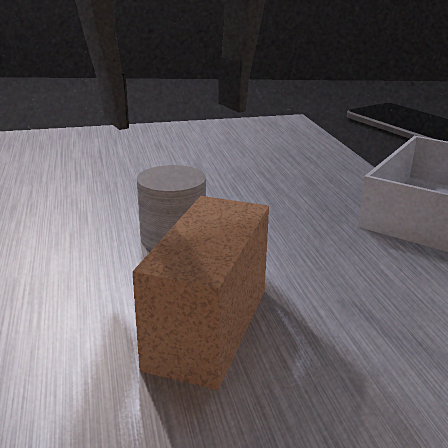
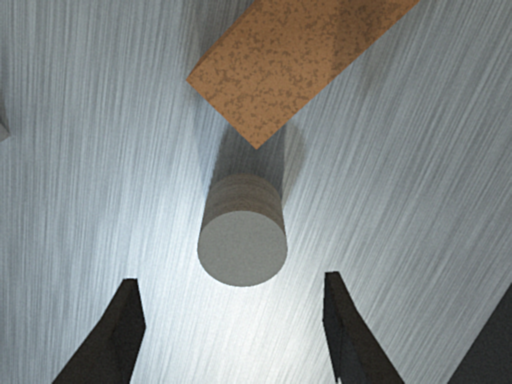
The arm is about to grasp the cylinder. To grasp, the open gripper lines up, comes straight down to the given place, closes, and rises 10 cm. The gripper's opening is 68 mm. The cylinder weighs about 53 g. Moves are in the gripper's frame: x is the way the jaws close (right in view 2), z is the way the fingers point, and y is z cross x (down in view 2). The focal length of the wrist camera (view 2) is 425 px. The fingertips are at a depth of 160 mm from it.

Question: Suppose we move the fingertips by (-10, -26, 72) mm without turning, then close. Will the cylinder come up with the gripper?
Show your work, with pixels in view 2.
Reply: Open fingertips: (146, 166) and (282, 162)
Their height above the table: 9 mm
Way in: clear.
The fingers overlap it by 32 mm from their tips.
They only catch its edge, so the first finger pushes it aside.
Answer: No

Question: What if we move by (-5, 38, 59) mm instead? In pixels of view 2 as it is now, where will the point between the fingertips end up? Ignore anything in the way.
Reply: (231, 282)

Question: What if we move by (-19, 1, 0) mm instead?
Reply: (181, 303)
